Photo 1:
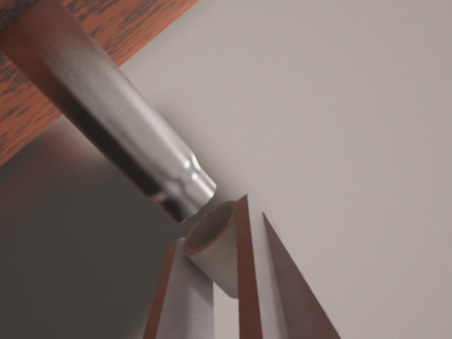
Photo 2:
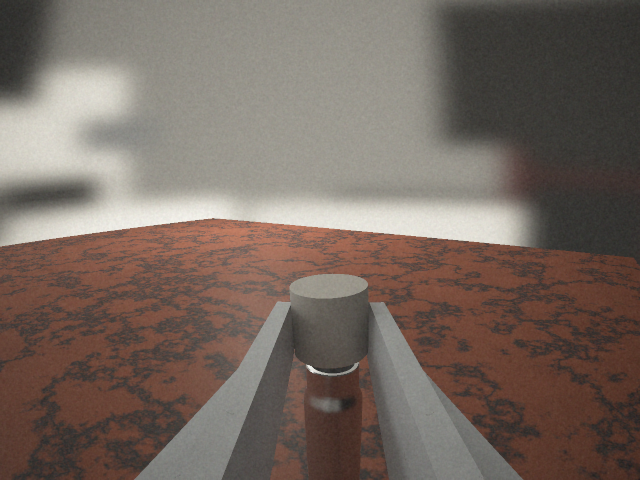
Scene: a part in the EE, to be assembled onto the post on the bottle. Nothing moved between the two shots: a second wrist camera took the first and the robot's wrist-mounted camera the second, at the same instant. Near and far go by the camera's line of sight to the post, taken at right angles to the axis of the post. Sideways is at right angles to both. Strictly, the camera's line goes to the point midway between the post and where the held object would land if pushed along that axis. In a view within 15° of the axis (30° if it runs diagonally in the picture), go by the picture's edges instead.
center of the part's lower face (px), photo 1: (209, 226)
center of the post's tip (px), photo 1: (195, 202)
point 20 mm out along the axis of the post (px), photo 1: (228, 238)
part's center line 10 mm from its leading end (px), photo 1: (227, 244)
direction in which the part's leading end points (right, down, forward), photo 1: [-0.64, -0.71, -0.30]
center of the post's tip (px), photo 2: (332, 362)
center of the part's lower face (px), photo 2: (331, 350)
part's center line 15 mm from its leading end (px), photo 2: (329, 311)
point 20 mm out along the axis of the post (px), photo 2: (332, 313)
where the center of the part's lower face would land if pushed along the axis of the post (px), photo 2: (331, 370)
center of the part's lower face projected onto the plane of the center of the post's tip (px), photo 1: (194, 210)

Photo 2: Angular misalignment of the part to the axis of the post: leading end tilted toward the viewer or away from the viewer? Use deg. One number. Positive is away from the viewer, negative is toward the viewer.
+2

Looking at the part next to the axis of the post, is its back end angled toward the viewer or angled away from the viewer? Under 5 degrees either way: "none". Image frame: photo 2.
none

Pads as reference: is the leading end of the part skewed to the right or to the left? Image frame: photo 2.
right

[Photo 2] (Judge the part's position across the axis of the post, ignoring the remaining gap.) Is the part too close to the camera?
Yes.

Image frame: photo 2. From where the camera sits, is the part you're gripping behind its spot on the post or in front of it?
In front

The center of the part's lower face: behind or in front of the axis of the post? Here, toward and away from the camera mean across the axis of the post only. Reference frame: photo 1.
in front

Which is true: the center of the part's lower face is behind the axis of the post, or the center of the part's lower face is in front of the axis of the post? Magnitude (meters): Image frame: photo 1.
0.0056 m in front

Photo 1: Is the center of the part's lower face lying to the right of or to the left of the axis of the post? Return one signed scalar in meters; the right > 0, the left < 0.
-0.0019

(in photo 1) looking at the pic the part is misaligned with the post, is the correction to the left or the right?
to the right
